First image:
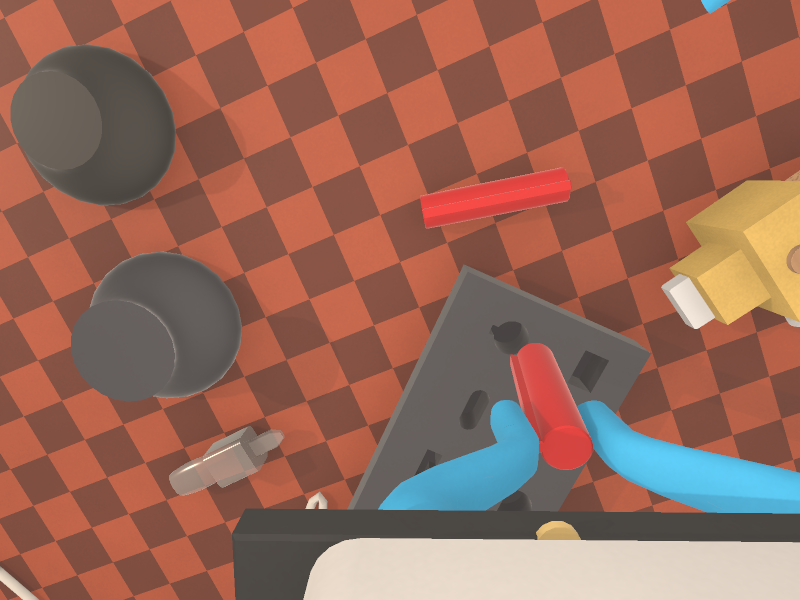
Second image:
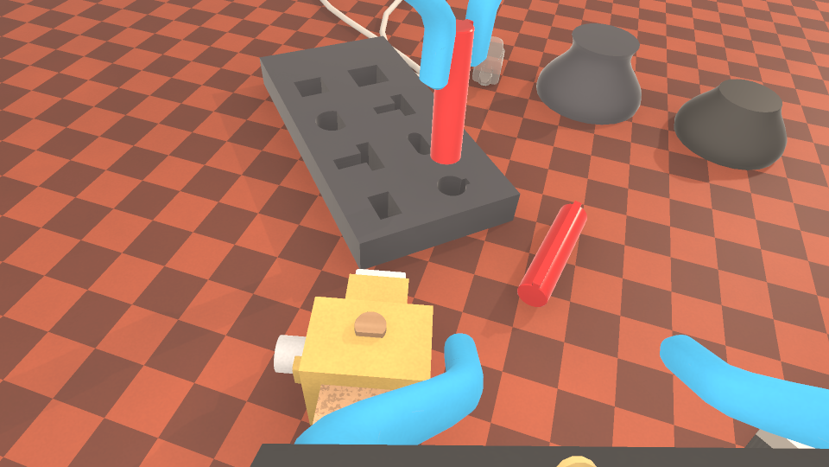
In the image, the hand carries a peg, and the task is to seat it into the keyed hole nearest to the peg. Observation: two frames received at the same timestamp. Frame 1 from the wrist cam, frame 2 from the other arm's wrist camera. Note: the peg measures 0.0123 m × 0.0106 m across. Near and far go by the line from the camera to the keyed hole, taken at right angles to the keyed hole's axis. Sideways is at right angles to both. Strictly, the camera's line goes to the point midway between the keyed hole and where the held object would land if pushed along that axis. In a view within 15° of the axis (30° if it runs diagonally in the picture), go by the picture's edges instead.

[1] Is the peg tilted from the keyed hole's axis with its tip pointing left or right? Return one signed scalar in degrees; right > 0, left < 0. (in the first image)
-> +5

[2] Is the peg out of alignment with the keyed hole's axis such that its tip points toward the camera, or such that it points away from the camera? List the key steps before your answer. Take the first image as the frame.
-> Tip at (534, 359)
30 mm back along its center line: (553, 411)
If it were straight, that would be at (561, 402)
The difference has a component of 4.5 px away from the camera
At about 3.97 px/mm, that's 4.5 / 3.97 = 1.1 mm
Its back end leans asin(1.1 / 30) = 2° that way, so its tip points toward the camera
So: Toward

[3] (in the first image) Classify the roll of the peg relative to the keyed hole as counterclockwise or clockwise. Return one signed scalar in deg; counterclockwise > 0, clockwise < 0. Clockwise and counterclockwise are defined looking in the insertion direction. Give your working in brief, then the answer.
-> Across its tip, its midline runs from (512, 358) to (556, 360)
Matched to the keyed hole, that would run from (515, 350) to (553, 367)
So it's rolled about 24° counterclockwise
So: +24

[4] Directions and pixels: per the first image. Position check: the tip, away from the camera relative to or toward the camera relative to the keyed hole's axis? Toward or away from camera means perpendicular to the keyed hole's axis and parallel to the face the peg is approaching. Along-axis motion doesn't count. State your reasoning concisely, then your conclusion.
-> The first image: tip at (534, 359), keyed hole at (511, 338)
The second image: tip at (445, 156), keyed hole at (451, 185)
Let g be the gap along the axis, d the offset away from the first image's camera, and s the offset to the right in the first image
s ≈ 2.7 mm
In the first image it looks 8.5 mm out along the axis: 0.34 g + 0.94 d - 0.02 s = 8.5
In the second image it looks 9.7 mm out along the axis: 0.75 g - 0.66 s = 9.7
Solving: g = 15.3 mm, d = 3.6 mm
So: Away
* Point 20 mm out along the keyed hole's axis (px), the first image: (523, 359)
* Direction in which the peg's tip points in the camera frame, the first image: [0.10, -0.30, 0.95]
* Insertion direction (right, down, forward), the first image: [0.04, -0.23, 0.97]
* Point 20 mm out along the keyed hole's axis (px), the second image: (457, 142)
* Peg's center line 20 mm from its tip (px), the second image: (449, 104)
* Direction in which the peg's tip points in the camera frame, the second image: [-0.03, 0.75, 0.67]
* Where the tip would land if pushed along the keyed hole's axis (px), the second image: (441, 189)
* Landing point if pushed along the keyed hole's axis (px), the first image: (524, 343)
